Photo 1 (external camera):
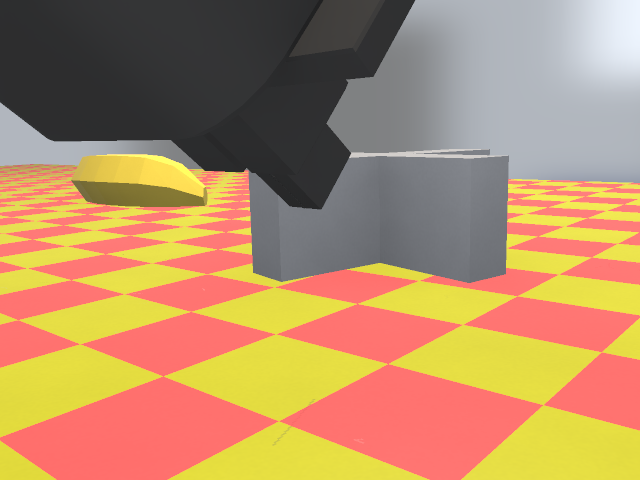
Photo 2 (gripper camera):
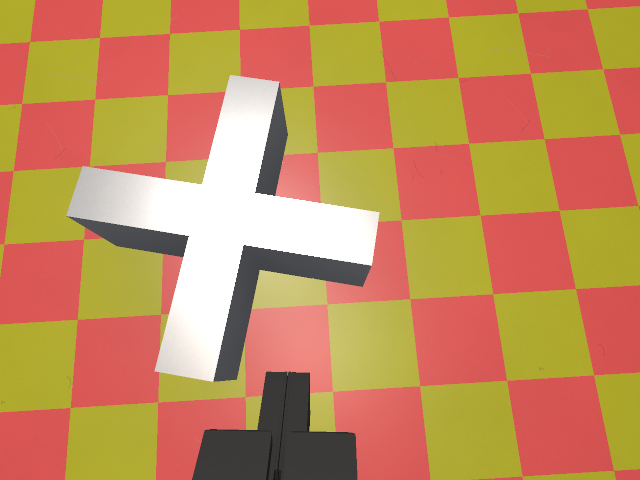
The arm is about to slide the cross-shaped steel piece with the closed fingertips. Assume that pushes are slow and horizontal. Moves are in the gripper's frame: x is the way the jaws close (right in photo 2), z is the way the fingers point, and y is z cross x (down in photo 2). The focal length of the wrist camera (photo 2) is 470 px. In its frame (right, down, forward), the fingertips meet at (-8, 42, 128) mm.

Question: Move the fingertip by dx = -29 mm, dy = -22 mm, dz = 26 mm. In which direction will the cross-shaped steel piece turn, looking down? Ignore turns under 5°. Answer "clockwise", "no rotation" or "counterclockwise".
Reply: clockwise

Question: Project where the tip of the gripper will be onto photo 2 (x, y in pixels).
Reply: (195, 269)

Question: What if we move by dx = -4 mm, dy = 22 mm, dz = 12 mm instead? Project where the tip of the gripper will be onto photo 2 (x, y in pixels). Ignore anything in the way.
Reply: (282, 405)

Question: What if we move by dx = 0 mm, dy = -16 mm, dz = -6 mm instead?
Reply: (285, 370)

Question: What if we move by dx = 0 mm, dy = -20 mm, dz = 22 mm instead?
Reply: (292, 285)

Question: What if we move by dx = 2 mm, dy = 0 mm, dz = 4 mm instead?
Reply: (298, 382)
